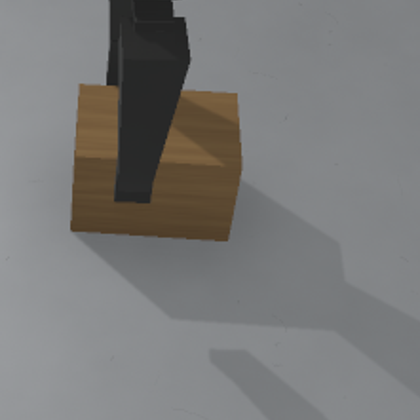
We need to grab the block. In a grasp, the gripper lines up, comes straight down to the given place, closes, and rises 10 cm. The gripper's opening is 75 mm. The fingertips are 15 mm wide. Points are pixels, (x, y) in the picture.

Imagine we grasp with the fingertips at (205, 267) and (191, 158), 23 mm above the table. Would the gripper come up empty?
Yes.
